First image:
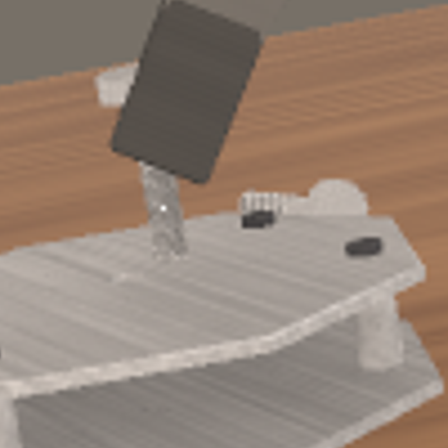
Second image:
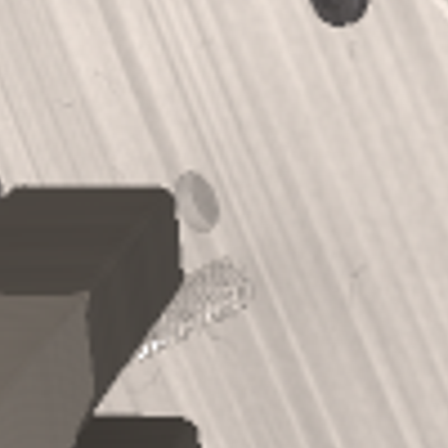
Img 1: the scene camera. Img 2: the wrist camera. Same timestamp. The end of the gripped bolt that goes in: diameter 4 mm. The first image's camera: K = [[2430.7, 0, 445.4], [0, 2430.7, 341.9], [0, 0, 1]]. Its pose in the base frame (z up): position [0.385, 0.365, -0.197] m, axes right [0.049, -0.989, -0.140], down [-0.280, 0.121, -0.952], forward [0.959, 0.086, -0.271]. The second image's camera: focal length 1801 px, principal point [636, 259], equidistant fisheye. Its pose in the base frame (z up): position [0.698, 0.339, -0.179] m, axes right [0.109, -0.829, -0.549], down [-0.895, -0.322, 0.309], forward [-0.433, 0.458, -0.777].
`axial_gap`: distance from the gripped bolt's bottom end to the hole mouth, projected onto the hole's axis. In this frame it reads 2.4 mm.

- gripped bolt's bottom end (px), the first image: [172, 256]
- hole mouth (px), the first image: [125, 277]
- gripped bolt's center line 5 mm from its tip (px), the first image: [164, 212]
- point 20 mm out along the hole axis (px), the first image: [93, 102]
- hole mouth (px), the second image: [196, 202]
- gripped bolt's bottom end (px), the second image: [233, 282]
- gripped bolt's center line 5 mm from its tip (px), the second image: [181, 307]
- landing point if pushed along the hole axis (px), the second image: [258, 271]
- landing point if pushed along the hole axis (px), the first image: [176, 278]

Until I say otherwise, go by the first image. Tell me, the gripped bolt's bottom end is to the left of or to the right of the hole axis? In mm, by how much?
5.4 mm right

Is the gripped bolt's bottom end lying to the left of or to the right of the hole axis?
right

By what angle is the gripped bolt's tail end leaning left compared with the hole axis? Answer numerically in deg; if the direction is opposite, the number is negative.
0

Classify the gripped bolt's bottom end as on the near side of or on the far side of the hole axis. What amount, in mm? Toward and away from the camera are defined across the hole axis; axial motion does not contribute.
4.3 mm to the near side

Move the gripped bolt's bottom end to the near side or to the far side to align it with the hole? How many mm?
4.3 mm to the far side

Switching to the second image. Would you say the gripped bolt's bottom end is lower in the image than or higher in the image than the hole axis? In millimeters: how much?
6.1 mm lower

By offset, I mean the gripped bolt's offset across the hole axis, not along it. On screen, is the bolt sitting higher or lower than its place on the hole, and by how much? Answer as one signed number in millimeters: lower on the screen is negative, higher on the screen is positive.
-6.1 mm

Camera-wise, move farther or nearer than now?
Farther

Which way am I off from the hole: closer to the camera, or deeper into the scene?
Closer to the camera.
